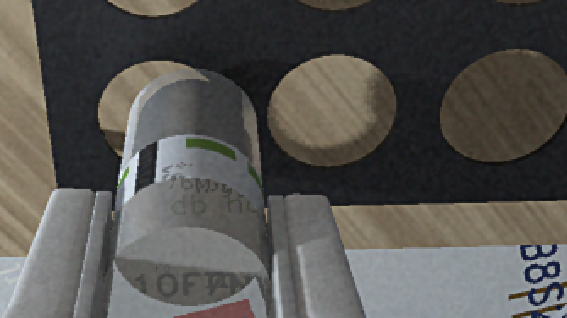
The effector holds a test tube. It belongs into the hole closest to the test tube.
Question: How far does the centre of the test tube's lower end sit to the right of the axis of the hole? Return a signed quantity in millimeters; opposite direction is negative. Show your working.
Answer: Leading end at (192, 125), hole at (161, 119)
Gap along the axis ≈ 7.5 mm
Pushed straight in, it lands at (193, 107)
Its miss has a component of 30.9 px right
Scale that way ≈ 4.94 px/mm
Offset = 30.9 / 4.94 = 6.3 mm
=> +6.3

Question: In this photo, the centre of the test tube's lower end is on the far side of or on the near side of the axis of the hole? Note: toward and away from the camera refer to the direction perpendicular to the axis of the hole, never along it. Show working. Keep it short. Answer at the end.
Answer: Leading end at (192, 125), hole at (161, 119)
Gap along the axis ≈ 7.5 mm
Pushed straight in, it lands at (193, 107)
Its miss has a component of 13.7 px to the near side
Scale that way ≈ 4.41 px/mm
Offset = 13.7 / 4.41 = 3.1 mm
=> Near side

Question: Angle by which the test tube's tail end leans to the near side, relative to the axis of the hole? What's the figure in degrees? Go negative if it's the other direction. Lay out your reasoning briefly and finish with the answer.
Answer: Leading end at (192, 125)
50 mm back along its center line: (187, 281)
If it were straight, that would be at (187, 281)
The difference has a component of 0.0 px to the near side
At about 5.3 px/mm, that's 0.0 / 5.3 = 0.0 mm
Its tail end leans asin(0.0 / 50) = 0° that way
=> 0
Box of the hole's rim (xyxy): [97, 60, 224, 174]
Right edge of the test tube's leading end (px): (249, 128)
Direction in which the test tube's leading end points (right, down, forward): [0.02, -0.54, 0.84]
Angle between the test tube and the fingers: 0°
